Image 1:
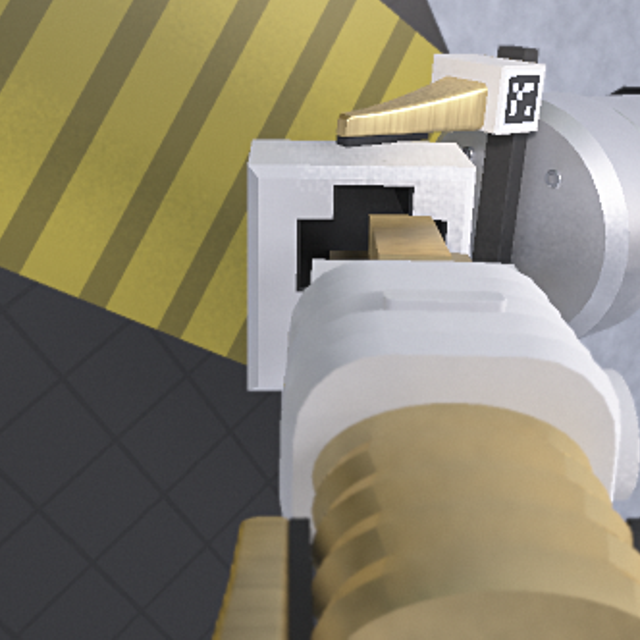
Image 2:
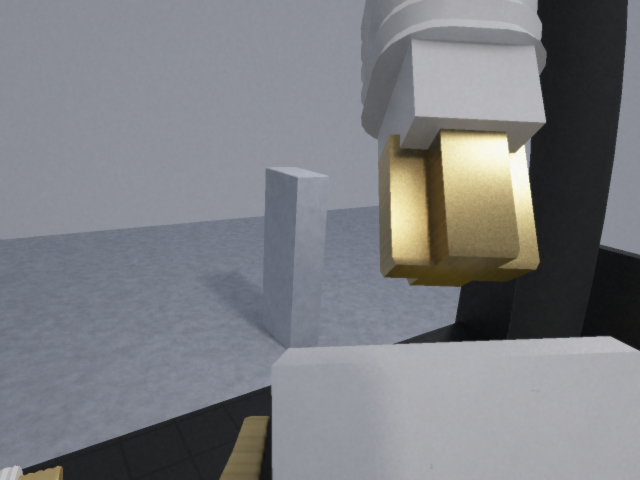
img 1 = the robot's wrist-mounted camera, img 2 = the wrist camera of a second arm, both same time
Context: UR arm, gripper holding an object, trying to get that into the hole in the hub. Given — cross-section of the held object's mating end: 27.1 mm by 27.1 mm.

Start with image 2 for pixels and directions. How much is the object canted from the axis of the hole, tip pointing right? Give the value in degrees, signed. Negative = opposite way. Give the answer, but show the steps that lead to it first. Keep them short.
Tip at (455, 273)
50 mm back along its center line: (439, 59)
If it were straight, that would be at (428, 53)
The difference has a component of 10.8 px right
At about 4.66 px/mm, that's 10.8 / 4.66 = 2.3 mm
Its tail end leans asin(2.3 / 50) = 3° that way, so its tip points left
=> -3

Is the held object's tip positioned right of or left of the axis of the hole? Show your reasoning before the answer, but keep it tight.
Tip at (455, 273), hole at (453, 343)
Gap along the axis ≈ 13.0 mm
Pushed straight in, it lands at (463, 342)
Its miss has a component of 9.8 px right
Scale that way ≈ 5.5 px/mm
Offset = 9.8 / 5.5 = 1.8 mm
=> right

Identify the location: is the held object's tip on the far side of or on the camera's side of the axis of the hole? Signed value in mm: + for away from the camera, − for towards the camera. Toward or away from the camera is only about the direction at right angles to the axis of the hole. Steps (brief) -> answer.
Image 2: tip at (455, 273), hole at (453, 343)
Image 1: tip at (396, 278), hole at (371, 256)
Let g be the gap along the axis, d the offset away from image 2's camera, and s the offset to the right in image 2
s ≈ 1.8 mm
In image 2 it looks 13.0 mm out along the axis: 1.0 g - 0.01 d = 13.0
In image 1 it looks 3.8 mm across the axis (right is positive): -0.8 d + 0.59 s = 3.8
Solving: g = 13.0 mm, d = -3.4 mm
=> -3.4

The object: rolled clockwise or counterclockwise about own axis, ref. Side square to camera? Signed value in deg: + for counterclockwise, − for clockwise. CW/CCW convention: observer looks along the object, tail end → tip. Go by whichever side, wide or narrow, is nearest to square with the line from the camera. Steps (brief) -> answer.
Across its tip, its midline runs from (389, 271) to (520, 275)
Square to the camera, that would run from (388, 276) to (528, 270)
So it's rolled about 21° counterclockwise
=> +21

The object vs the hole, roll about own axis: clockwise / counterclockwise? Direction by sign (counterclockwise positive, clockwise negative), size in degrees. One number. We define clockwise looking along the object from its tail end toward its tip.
0

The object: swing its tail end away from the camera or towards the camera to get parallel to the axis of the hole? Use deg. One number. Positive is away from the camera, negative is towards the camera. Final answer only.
-3
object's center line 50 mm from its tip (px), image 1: (430, 400)
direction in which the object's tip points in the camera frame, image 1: [0.01, -0.22, 0.98]
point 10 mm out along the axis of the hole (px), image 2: (447, 291)
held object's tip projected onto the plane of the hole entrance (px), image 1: (388, 254)

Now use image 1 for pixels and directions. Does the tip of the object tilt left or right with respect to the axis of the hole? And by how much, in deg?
right, 1°

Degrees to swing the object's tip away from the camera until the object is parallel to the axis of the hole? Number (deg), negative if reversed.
-4

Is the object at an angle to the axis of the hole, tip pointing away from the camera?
yes
